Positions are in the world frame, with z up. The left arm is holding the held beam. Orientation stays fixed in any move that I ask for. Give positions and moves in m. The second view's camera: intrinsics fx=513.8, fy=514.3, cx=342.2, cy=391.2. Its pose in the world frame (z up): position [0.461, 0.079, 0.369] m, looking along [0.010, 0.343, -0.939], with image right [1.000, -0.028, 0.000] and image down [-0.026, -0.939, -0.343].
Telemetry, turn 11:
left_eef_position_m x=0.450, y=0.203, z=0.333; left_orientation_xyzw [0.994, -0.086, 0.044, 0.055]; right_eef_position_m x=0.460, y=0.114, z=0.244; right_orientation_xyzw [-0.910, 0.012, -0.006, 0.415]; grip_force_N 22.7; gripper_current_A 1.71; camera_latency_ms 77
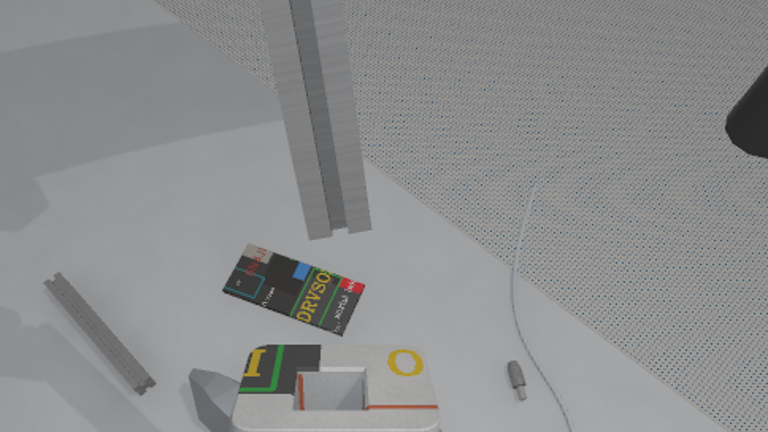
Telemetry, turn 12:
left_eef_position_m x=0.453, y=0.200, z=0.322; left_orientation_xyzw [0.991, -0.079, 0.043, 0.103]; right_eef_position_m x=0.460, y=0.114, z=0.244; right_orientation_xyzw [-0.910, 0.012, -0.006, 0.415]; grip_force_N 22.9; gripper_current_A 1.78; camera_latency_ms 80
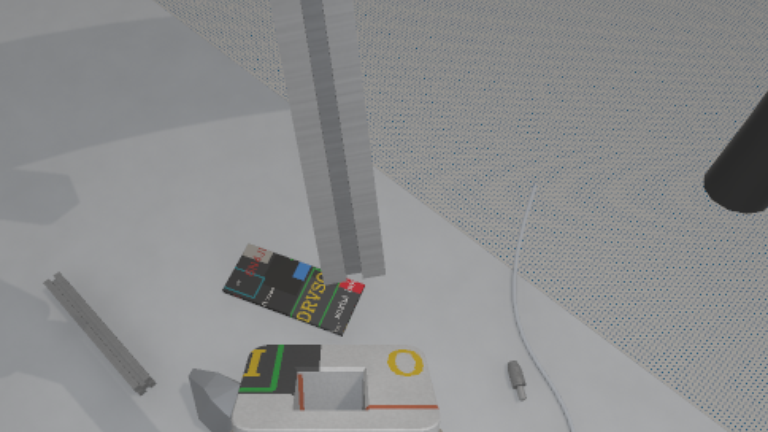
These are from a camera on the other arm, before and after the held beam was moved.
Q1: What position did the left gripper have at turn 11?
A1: x=0.450, y=0.203, z=0.333
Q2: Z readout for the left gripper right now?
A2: 0.322
